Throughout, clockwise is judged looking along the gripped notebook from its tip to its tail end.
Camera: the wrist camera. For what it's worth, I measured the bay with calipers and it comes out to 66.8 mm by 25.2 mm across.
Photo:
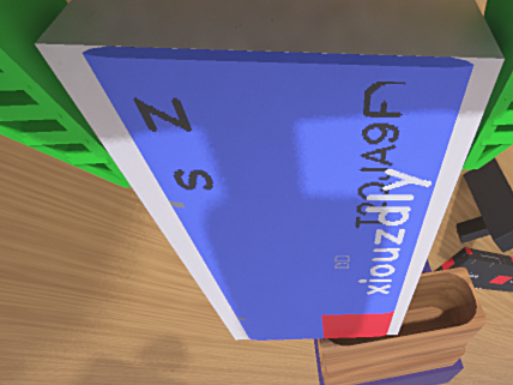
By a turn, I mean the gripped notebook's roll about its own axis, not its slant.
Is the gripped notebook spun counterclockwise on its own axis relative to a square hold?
yes
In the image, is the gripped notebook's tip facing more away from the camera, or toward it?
away
